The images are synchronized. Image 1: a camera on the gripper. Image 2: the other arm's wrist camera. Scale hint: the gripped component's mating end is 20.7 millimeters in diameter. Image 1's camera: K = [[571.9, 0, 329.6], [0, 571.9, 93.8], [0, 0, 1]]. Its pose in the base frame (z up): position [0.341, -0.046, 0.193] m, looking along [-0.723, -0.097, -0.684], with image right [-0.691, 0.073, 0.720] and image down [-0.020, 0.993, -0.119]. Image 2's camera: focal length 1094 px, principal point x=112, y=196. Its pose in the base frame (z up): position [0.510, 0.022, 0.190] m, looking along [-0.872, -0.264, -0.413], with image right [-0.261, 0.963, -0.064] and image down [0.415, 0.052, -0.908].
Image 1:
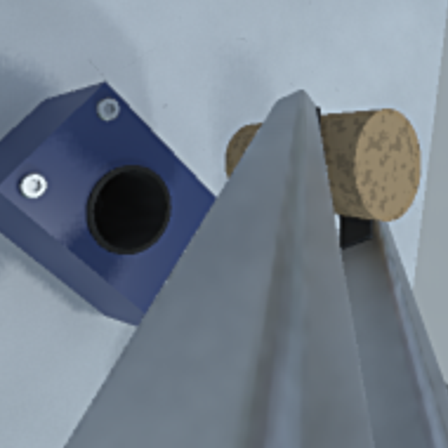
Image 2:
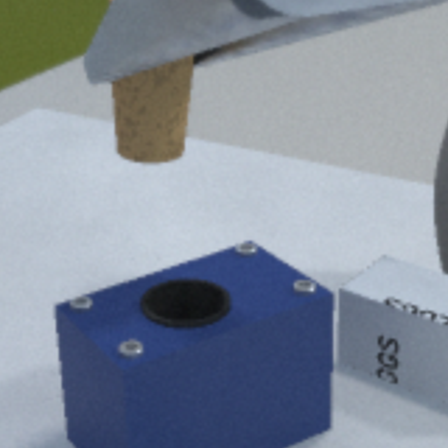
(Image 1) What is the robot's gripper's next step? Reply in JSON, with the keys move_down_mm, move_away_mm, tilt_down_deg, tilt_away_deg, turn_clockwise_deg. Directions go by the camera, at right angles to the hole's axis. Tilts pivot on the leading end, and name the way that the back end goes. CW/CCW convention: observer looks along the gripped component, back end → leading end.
{"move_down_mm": 11.9, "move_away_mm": -12.4, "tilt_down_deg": -3, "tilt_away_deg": -2, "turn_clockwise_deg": 0}
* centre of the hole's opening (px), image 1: x=132, y=209
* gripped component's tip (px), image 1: x=253, y=160
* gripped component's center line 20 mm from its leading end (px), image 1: x=313, y=162
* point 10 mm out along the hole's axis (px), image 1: x=150, y=210
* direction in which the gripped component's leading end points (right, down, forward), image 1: [-0.74, 0.06, 0.67]
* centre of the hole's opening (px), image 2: x=185, y=300
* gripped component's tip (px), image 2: x=150, y=150
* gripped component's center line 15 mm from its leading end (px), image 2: x=151, y=96
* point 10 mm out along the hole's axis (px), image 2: x=184, y=266
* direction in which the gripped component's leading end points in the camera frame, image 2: [0.00, 0.92, 0.40]
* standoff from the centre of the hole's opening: 36.5 mm
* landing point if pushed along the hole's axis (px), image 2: x=156, y=273
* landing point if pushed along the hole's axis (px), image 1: x=174, y=165
